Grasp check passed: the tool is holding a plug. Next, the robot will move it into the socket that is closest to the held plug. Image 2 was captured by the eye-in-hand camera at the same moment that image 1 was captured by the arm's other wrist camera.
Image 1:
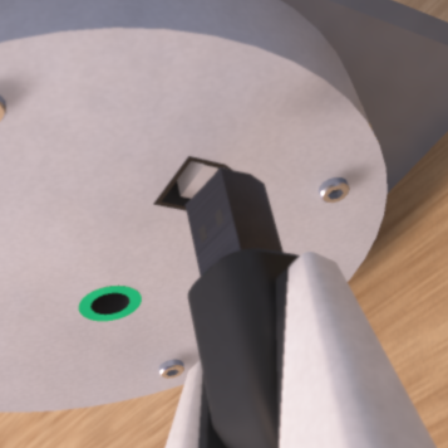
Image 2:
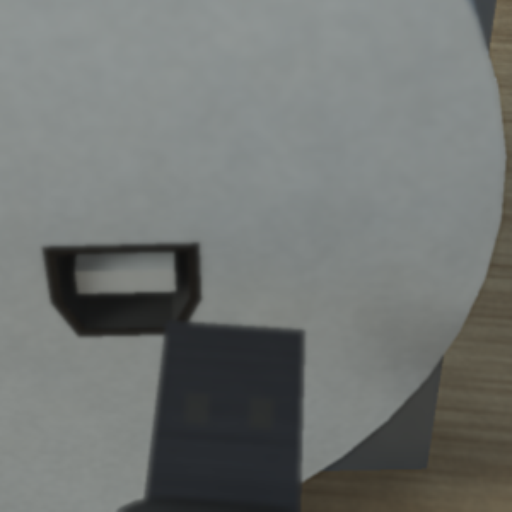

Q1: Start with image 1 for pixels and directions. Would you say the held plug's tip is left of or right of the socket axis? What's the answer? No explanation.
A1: right
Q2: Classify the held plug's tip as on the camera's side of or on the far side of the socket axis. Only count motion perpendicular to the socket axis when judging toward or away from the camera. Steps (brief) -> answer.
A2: Image 1: leading end at (227, 189), socket at (200, 187)
Image 2: leading end at (235, 358), socket at (125, 291)
Let g be the gap along the axis, d the offset away from image 1's camera, and s the offset to the right in image 1
s ≈ 3.1 mm
In image 1 it looks 1.1 mm out along the axis: 0.78 g + 0.62 d - 0.01 s = 1.1
In image 2 it looks 6.7 mm across the axis (right is positive): -0.7 d + 0.71 s = 6.7
Solving: g = 6.6 mm, d = -6.4 mm
Final answer: camera's side
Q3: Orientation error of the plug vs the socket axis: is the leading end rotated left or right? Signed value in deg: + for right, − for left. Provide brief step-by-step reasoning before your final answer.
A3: Leading end at (227, 189)
20 mm back along its center line: (264, 341)
If it were straight, that would be at (267, 332)
The difference has a component of 5.0 px left
At about 9.31 px/mm, that's 5.0 / 9.31 = 0.5 mm
Its tail end leans asin(0.5 / 20) = 1° that way, so its leading end points right
Final answer: +1
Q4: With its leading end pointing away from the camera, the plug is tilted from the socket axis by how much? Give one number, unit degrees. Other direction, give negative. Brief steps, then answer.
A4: If it were straight, the plug would be seen about 52° from end-on
It's seen about 58° from end-on
Its tail end leans 58 - 52 = 6° away from the camera, so its leading end points towards the camera
Final answer: -6
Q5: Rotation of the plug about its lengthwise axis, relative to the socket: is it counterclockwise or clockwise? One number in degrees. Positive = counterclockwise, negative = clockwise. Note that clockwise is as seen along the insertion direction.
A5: -1
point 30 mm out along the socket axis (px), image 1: (254, 395)
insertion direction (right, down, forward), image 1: [-0.24, -0.73, 0.64]
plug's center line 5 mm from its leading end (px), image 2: (229, 435)
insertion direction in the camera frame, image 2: [0.00, -0.62, 0.78]
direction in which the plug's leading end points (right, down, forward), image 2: [0.09, -0.66, 0.75]
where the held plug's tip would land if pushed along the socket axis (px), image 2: (231, 271)
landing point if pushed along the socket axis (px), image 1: (215, 150)
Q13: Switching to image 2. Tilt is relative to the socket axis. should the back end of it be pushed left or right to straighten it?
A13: right
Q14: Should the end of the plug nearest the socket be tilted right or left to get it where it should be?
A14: left
